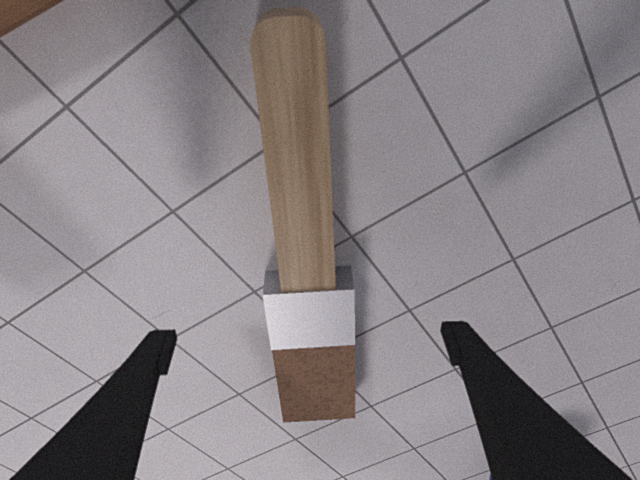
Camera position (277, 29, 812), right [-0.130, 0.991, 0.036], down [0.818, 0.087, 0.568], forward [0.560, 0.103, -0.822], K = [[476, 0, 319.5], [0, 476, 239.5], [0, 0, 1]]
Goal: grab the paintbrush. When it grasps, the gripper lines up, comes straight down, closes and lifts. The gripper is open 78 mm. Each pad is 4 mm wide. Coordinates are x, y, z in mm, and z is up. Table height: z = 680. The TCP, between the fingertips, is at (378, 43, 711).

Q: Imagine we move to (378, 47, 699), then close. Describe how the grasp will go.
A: The fingers miss it, and close on air.

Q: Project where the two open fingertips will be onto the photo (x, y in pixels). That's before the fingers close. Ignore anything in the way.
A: (197, 307) and (443, 300)

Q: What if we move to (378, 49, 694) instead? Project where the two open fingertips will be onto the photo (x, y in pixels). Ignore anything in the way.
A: (207, 297) and (446, 290)

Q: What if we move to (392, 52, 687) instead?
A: (218, 313) and (437, 307)

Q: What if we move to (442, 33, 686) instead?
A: (172, 397) and (360, 391)

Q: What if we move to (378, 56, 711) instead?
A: (222, 336) and (482, 328)

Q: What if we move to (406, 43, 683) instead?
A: (195, 334) and (402, 327)

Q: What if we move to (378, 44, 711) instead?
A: (180, 333) and (443, 325)

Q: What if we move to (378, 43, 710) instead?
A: (177, 331) and (439, 323)
